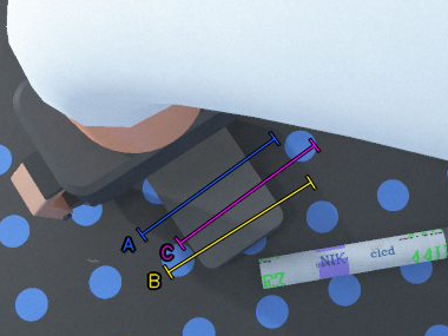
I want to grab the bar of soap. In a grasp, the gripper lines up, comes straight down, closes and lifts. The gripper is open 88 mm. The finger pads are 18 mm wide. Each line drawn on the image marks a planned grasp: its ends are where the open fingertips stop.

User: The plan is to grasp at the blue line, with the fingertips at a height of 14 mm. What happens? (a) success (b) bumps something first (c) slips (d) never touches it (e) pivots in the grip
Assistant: a
